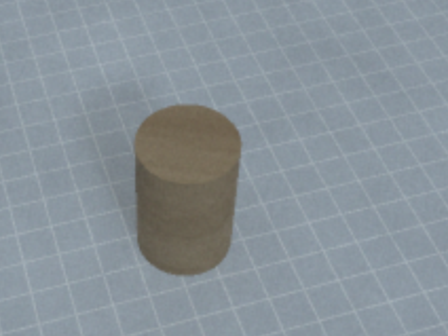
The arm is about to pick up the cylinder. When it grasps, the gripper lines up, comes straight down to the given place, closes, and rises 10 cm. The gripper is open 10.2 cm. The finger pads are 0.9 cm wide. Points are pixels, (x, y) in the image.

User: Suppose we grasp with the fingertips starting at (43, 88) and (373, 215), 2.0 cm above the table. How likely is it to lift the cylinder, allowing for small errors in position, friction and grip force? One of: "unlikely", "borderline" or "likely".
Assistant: unlikely
